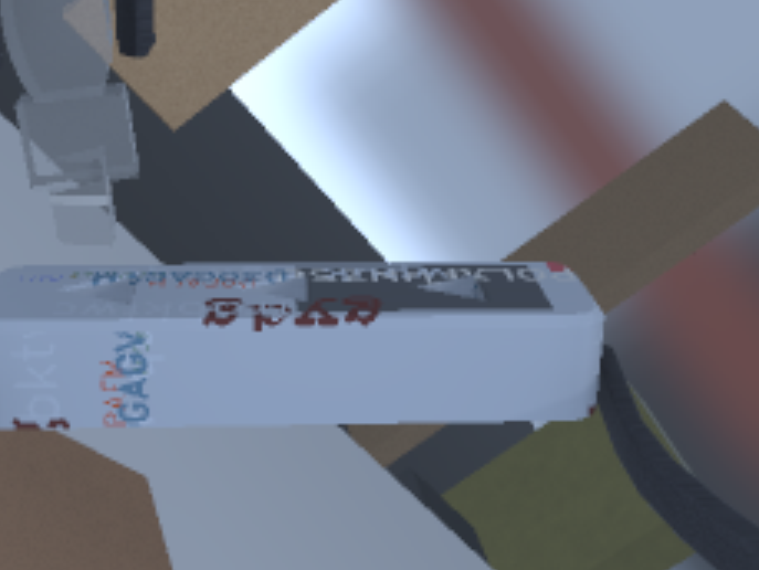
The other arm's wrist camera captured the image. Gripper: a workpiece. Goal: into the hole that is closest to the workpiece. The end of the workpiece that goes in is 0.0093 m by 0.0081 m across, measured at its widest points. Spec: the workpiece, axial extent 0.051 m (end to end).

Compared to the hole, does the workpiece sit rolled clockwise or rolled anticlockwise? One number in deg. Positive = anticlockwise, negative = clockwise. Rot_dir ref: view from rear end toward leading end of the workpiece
6

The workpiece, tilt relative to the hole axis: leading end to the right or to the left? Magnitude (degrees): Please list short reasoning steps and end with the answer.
Leading end at (97, 239)
30 mm back along its center line: (60, 28)
If it were straight, that would be at (83, 26)
The difference has a component of 23.4 px to the left
At about 7.69 px/mm, that's 23.4 / 7.69 = 3.0 mm
Its rear end leans asin(3.0 / 30) = 6° that way, so its leading end points to the right
Final answer: 6 degrees right

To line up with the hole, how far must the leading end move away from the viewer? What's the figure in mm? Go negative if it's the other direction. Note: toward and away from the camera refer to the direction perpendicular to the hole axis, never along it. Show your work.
Leading end at (97, 239), hole at (109, 288)
Gap along the axis ≈ 8.5 mm
Pushed straight in, it lands at (100, 294)
Its miss has a component of 6.0 px toward the viewer
Scale that way ≈ 2.5 px/mm
Offset = 6.0 / 2.5 = 2.4 mm
Final answer: 2.4

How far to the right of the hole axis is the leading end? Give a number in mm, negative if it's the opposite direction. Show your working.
Leading end at (97, 239), hole at (109, 288)
Gap along the axis ≈ 8.5 mm
Pushed straight in, it lands at (100, 294)
Its miss has a component of 9.1 px to the left
Scale that way ≈ 7.01 px/mm
Offset = 9.1 / 7.01 = 1.3 mm
Final answer: -1.3

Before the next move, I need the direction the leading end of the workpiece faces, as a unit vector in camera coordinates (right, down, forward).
[0.09, 0.94, 0.33]
